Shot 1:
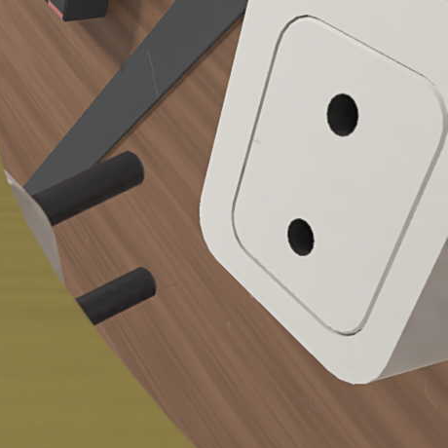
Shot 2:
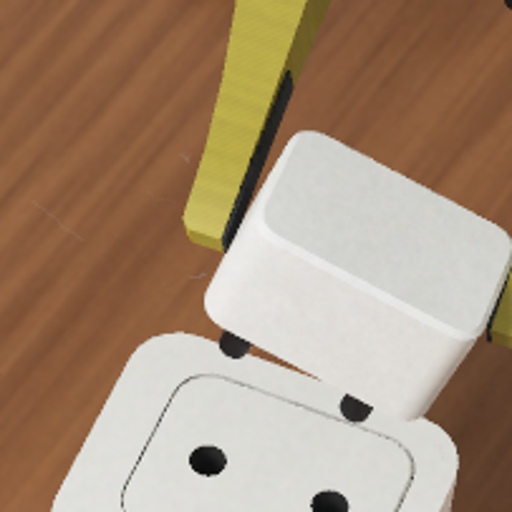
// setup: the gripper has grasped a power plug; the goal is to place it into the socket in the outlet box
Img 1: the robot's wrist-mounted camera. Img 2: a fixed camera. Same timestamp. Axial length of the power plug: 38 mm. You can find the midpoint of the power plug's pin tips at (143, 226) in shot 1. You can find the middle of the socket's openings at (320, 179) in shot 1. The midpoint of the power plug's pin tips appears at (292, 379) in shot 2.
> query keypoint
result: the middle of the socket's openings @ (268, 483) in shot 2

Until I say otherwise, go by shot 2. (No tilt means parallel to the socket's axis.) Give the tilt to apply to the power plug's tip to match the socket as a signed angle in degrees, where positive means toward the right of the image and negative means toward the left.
+16°
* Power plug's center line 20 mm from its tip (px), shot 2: (341, 303)
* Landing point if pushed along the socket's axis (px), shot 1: (316, 190)
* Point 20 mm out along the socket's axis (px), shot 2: (277, 403)
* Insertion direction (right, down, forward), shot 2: [-0.03, 0.66, 0.75]
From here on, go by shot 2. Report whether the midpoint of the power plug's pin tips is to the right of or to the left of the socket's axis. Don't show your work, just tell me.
Right
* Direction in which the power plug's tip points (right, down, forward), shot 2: [-0.29, 0.58, 0.76]
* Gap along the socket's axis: 26.8 mm
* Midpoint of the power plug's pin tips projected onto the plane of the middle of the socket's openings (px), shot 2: (280, 487)
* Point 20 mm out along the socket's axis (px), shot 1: (192, 205)
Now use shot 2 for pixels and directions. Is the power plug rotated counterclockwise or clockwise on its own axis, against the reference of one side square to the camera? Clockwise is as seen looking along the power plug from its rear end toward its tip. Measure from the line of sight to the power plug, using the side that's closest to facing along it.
Counterclockwise
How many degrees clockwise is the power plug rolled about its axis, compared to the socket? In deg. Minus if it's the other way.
-2
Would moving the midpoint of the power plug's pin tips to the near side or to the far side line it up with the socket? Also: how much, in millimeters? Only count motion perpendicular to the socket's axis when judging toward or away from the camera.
Far side, 0.6 mm
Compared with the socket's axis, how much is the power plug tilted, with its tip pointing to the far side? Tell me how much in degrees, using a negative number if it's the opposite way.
2
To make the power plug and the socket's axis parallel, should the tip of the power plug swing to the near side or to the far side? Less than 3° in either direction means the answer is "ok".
ok
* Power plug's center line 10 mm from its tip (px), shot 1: (75, 259)
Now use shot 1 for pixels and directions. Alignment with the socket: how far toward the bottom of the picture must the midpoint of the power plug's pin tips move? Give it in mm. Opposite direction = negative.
-1.4
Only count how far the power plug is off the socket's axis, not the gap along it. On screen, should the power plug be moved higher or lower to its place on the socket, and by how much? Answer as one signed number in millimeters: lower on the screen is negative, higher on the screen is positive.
+1.4 mm
